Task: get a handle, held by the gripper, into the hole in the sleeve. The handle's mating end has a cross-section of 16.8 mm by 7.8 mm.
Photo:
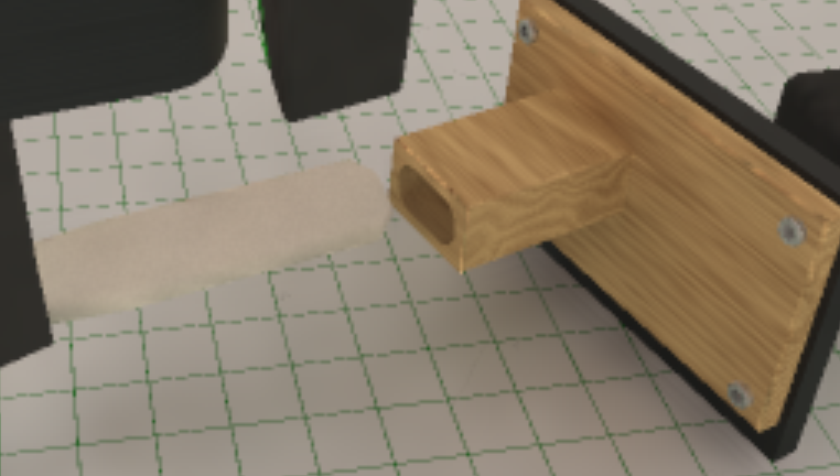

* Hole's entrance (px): [425, 204]
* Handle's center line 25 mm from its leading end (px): [258, 227]
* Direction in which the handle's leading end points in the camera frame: [0.88, -0.21, 0.42]
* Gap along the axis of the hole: 7.6 mm
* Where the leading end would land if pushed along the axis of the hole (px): [414, 184]
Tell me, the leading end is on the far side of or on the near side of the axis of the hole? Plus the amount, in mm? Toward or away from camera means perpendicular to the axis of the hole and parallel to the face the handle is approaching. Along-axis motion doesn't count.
1.5 mm to the far side
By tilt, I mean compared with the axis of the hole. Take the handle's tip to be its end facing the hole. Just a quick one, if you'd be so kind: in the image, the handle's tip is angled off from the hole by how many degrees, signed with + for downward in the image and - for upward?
+3.2°
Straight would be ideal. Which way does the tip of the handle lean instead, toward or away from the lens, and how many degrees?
Toward the lens, 2.8°
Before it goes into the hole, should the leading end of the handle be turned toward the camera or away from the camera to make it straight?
away
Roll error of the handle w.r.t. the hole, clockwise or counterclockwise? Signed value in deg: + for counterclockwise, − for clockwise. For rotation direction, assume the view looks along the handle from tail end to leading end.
-25.1
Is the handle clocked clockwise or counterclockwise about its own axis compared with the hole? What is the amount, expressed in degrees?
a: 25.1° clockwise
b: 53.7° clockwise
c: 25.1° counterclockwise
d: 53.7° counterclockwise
a
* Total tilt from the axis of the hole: 4.2°
